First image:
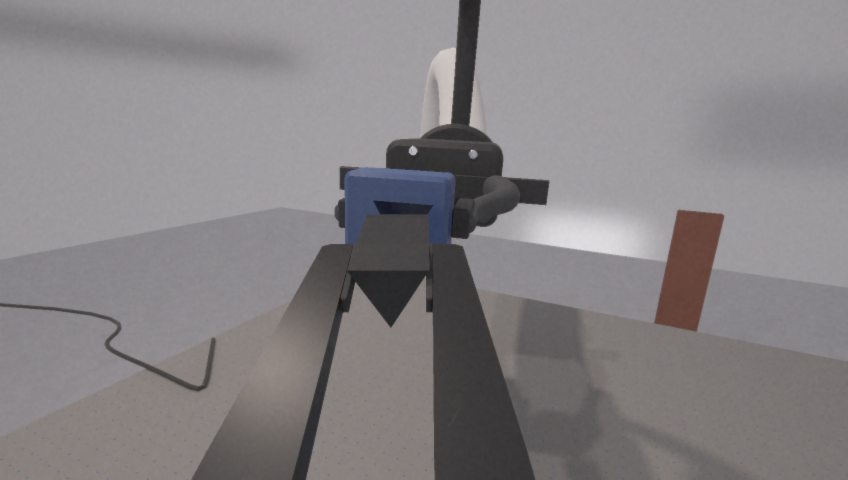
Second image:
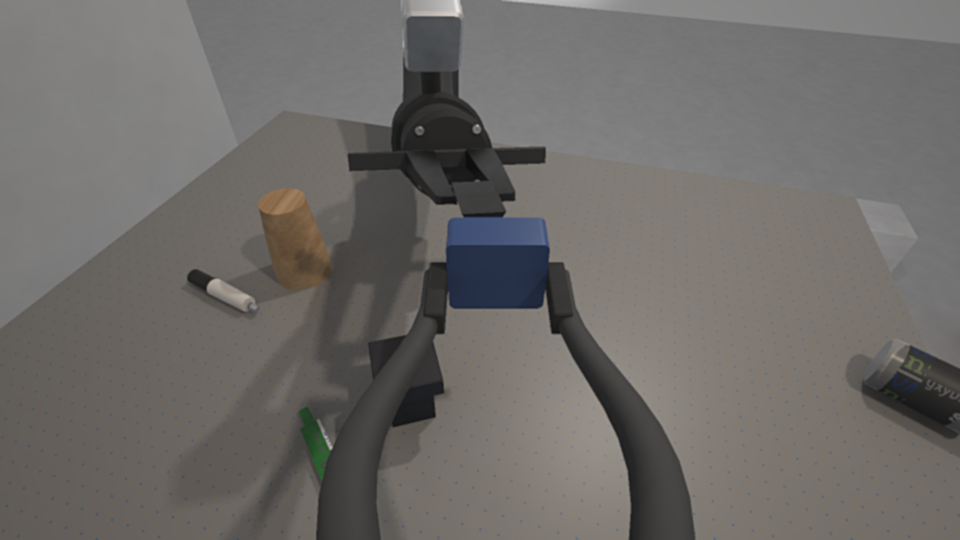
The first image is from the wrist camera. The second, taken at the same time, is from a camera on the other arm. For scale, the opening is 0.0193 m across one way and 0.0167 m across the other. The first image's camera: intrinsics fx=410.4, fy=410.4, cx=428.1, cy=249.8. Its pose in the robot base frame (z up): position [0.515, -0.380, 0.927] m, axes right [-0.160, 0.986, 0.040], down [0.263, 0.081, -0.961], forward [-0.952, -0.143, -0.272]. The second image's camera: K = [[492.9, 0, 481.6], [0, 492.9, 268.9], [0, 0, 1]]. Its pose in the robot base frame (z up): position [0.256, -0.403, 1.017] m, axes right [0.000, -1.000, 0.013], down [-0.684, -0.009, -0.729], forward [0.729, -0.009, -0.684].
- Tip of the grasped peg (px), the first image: (398, 230)
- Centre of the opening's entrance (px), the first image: (402, 220)
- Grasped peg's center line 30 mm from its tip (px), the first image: (389, 287)
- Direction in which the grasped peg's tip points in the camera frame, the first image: [0.00, -0.45, 0.89]
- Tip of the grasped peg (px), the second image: (483, 224)
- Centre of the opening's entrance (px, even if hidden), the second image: (489, 246)
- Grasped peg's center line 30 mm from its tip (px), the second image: (472, 193)
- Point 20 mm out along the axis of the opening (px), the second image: (488, 213)
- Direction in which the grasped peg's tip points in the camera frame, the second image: [0.17, 0.52, -0.84]
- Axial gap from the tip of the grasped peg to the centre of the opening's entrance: 13.1 mm
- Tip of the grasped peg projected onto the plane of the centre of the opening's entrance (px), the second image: (484, 246)
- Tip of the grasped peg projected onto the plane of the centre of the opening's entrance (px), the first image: (408, 221)
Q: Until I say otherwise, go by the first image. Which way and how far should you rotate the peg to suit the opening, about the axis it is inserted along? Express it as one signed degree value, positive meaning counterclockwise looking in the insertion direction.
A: -2.1°
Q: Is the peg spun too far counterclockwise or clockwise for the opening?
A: Counterclockwise
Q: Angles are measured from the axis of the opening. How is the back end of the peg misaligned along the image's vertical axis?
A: Tilted down
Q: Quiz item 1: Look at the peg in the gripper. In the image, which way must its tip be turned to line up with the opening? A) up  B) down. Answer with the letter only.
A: B
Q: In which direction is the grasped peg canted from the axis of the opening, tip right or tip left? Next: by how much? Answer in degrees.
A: Left, 9.0 degrees
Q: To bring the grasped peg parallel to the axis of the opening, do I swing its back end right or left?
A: Left
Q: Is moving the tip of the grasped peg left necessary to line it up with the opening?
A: Yes
